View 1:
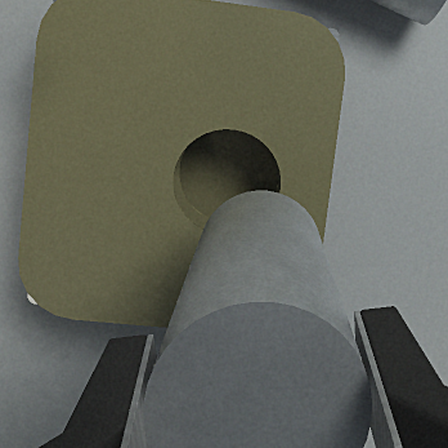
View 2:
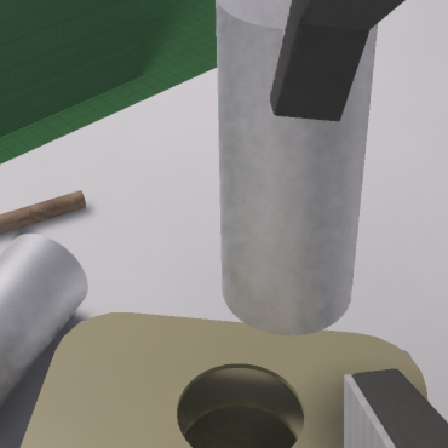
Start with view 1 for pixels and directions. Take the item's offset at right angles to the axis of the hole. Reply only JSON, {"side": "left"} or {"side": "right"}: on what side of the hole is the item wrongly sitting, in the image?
{"side": "right"}
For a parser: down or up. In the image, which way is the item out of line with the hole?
down
